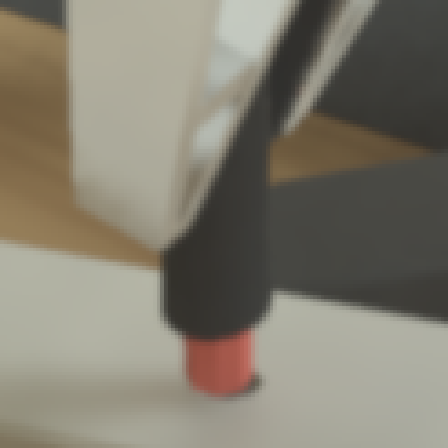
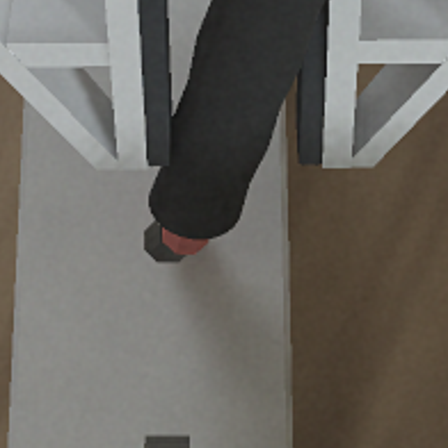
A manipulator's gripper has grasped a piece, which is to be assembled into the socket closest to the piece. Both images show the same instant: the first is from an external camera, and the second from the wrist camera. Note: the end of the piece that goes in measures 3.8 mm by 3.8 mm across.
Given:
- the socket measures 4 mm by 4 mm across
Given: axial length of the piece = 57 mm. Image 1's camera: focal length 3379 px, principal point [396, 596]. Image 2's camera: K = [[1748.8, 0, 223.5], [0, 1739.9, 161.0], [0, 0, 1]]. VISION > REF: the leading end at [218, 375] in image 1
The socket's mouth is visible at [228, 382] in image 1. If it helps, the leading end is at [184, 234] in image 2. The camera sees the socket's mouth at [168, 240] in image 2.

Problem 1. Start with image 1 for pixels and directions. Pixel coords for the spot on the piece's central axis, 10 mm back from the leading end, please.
[215, 240]

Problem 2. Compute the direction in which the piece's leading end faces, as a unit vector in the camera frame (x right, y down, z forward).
[-0.01, 0.73, 0.69]

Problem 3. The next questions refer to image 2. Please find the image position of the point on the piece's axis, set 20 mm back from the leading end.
[228, 111]

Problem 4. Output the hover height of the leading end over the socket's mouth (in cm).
0.11

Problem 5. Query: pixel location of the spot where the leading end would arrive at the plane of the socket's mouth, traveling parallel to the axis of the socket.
[184, 239]

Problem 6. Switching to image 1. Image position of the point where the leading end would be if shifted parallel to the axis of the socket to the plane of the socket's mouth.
[219, 392]

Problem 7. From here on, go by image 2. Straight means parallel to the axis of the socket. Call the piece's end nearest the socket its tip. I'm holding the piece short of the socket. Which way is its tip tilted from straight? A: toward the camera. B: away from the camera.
A

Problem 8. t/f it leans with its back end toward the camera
false

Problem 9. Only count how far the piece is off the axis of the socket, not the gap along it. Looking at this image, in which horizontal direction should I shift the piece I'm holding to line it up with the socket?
To the left.

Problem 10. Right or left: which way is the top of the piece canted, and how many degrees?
Right, 11 degrees

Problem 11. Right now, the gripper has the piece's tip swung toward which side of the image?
Left

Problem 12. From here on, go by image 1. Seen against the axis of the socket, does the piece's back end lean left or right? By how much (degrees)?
0°
